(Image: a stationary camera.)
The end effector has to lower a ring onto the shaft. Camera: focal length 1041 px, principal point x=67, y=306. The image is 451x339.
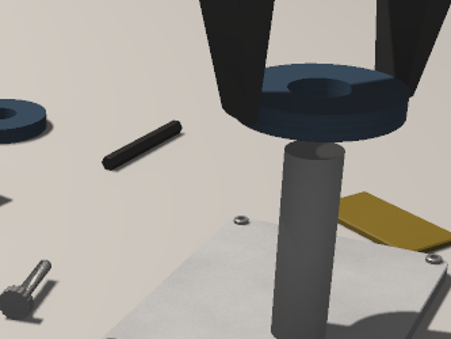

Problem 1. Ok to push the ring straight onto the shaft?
Yes. It's lined up and straight, so slide it straight on.
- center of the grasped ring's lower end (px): x=318, y=113
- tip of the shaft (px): x=314, y=149
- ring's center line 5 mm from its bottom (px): x=319, y=96
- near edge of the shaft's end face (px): x=313, y=160
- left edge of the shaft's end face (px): x=284, y=147
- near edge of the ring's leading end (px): x=315, y=142
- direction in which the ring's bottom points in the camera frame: [0.03, 0.87, 0.48]
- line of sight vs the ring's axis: 72 deg
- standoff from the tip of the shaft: 11 mm
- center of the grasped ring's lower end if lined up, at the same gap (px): x=317, y=113
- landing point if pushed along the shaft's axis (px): x=314, y=149
